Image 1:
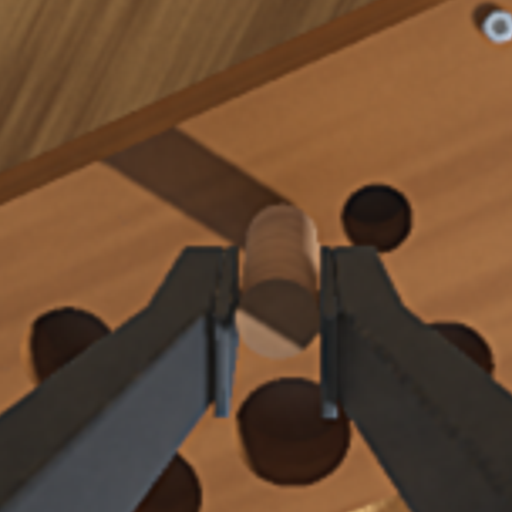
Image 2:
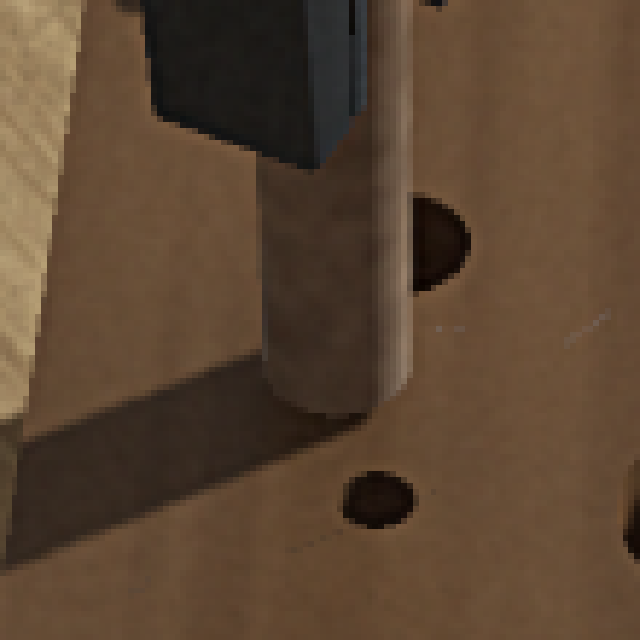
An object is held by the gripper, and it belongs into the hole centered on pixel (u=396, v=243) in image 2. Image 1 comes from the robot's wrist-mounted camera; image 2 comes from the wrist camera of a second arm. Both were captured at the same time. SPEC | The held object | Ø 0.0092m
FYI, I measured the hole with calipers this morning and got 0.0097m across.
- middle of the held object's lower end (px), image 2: [337, 363]
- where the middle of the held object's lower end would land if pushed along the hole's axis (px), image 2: [337, 377]
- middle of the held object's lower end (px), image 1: [282, 238]
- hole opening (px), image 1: [377, 219]
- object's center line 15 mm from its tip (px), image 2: [333, 182]
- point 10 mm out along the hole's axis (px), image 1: [379, 237]

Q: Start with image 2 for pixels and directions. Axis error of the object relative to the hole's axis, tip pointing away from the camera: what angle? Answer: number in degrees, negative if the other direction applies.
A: -1
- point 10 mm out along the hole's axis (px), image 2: [394, 125]

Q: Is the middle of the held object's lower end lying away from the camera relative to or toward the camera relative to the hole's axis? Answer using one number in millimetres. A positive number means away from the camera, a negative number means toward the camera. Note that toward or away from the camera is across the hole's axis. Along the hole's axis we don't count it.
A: -12

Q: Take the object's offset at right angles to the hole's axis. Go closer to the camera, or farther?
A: Farther.
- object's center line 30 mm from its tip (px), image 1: [278, 302]
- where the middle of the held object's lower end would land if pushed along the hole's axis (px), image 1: [282, 236]

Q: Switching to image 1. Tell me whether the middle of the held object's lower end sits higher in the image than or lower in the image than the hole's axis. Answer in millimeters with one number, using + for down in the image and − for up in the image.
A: 2

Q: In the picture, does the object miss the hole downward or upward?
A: It misses downward in the picture.
